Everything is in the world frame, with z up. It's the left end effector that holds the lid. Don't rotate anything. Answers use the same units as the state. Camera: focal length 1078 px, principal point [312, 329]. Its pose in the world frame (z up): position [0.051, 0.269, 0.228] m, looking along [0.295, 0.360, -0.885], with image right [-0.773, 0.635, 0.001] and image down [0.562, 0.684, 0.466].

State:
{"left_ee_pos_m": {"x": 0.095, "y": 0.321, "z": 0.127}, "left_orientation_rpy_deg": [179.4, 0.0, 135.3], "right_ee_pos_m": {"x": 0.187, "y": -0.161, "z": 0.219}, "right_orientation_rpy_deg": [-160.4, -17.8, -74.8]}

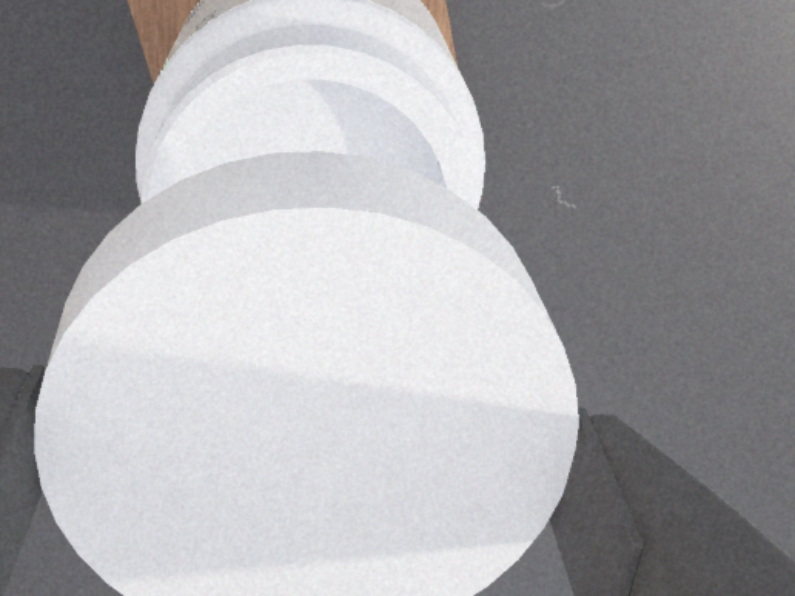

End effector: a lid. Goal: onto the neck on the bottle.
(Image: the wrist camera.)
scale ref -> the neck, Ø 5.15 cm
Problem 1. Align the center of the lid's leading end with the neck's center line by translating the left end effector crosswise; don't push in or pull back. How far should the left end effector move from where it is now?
{"x": -0.003, "y": -0.002, "z": 0.000}
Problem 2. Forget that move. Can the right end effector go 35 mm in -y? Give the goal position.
{"x": 0.187, "y": -0.196, "z": 0.219}
